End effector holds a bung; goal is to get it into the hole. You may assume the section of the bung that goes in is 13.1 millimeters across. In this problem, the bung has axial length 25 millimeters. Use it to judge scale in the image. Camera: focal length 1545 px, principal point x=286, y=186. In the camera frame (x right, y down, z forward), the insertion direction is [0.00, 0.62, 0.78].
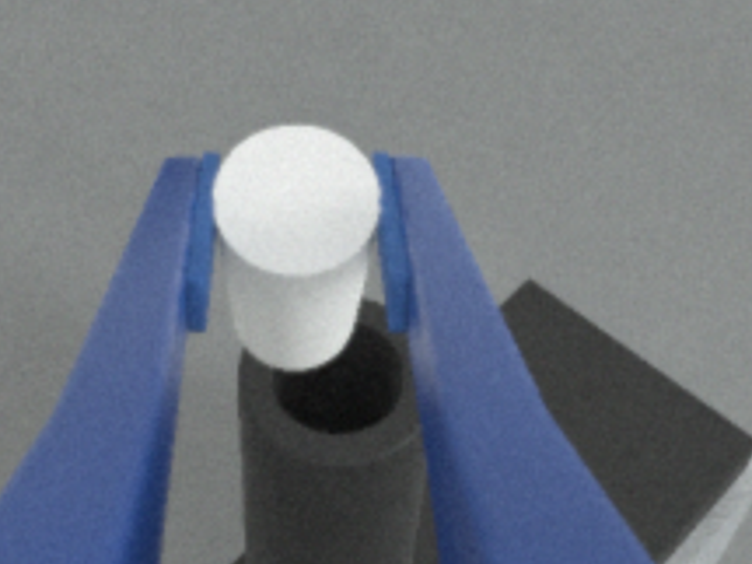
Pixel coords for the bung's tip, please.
x=293, y=312
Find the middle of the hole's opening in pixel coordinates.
x=337, y=374
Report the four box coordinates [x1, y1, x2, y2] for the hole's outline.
[270, 319, 404, 434]
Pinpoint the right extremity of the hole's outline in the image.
x=404, y=376
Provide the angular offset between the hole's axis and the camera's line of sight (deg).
32
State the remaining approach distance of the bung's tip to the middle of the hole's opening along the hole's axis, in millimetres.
9 mm
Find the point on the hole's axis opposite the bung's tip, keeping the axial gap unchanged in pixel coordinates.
x=339, y=328
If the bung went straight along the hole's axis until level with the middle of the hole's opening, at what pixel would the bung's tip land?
x=293, y=359
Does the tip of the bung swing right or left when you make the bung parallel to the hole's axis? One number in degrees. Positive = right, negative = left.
1
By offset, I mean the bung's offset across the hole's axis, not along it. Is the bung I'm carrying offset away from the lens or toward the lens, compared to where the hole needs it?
It's offset away from the lens.
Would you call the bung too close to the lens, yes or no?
No
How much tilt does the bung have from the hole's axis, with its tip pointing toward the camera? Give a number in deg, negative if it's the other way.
-12
